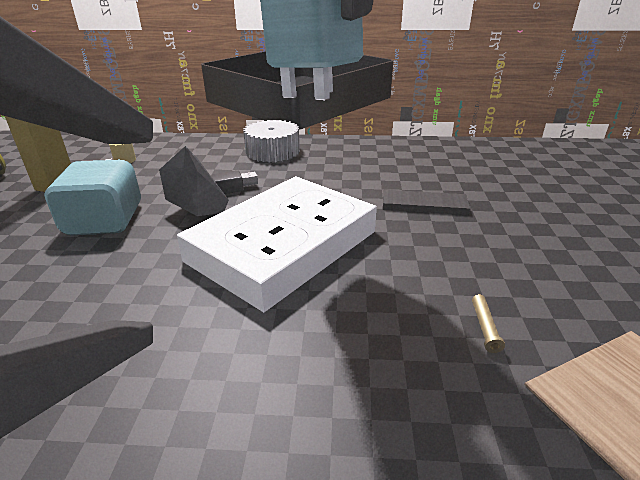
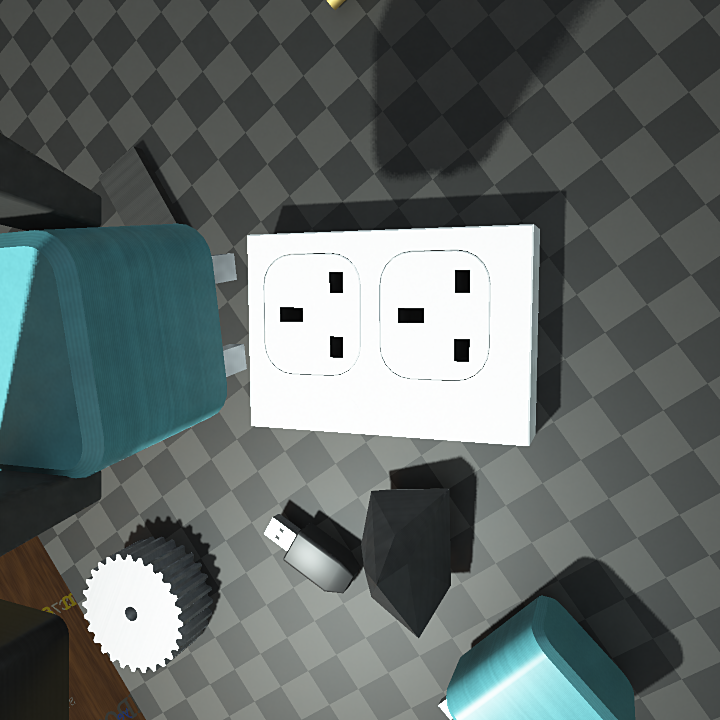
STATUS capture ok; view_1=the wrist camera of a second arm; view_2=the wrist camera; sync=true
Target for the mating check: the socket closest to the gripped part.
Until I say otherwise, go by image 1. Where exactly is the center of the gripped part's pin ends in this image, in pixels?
[317, 95]
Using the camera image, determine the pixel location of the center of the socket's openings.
[316, 206]
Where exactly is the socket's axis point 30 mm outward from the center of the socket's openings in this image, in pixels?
[316, 161]
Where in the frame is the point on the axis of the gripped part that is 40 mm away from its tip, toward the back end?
[311, 10]
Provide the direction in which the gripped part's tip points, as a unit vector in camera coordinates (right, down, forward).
[0.07, 0.89, 0.45]
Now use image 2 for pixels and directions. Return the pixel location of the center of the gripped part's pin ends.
[202, 312]
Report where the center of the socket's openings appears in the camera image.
[311, 314]
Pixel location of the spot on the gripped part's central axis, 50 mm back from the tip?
[40, 352]
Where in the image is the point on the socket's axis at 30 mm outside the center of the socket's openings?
[270, 317]
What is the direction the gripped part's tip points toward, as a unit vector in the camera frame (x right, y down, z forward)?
[0.39, -0.21, 0.90]
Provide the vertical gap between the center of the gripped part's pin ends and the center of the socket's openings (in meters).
0.0690 m
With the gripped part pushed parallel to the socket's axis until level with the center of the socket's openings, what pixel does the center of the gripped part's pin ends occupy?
[315, 306]
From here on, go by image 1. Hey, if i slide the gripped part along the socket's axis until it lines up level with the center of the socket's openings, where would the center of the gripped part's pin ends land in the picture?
[318, 209]
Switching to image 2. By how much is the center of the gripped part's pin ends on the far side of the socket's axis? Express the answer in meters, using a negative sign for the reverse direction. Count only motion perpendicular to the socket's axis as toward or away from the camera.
-0.0018
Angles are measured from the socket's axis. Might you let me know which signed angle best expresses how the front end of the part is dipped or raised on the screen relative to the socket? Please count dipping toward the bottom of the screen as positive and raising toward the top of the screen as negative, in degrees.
-7°
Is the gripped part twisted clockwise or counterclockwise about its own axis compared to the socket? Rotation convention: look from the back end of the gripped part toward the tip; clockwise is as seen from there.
counterclockwise
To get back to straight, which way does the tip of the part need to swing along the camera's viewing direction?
Away from the camera
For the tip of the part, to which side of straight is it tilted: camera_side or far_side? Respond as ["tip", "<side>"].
["tip", "camera_side"]
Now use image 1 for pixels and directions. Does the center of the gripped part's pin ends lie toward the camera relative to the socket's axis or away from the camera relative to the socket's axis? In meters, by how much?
toward, 0.0030 m
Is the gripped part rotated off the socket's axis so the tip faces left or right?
right
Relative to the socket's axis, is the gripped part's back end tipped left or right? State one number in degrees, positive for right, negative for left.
-3
